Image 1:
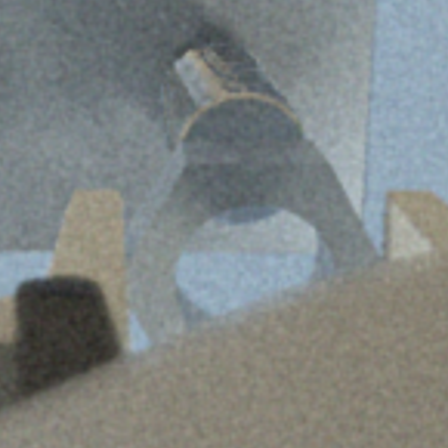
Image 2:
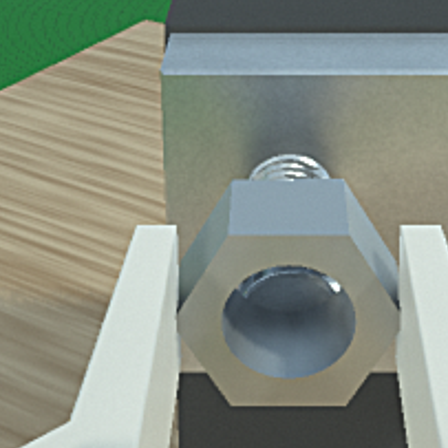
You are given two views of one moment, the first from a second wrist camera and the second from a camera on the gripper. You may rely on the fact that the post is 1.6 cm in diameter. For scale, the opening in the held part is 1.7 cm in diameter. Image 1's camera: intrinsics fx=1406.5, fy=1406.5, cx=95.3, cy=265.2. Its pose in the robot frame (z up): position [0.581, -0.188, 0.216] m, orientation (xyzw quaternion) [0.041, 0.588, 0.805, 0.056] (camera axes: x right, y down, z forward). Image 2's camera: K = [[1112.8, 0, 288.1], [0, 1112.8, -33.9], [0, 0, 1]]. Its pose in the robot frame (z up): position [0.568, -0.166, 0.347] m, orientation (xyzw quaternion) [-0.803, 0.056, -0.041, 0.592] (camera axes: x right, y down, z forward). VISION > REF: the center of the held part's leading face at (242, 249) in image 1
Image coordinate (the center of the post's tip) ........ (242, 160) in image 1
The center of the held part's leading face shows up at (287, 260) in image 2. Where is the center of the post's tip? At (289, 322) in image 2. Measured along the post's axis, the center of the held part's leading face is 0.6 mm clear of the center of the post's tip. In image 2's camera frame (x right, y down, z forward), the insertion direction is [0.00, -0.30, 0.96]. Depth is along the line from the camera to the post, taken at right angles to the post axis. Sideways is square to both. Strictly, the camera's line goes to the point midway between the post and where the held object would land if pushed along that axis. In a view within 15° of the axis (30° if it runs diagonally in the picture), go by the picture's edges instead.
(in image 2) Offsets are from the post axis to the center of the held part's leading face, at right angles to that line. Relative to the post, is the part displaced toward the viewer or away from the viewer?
Toward the viewer
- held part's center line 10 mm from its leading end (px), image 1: (251, 273)
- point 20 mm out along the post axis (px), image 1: (262, 207)
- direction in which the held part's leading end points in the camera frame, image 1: [0.01, -0.27, 0.96]
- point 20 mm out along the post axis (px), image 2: (290, 419)
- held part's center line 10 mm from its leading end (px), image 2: (288, 305)
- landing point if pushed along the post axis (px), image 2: (287, 257)
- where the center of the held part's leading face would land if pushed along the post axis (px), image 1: (242, 247)
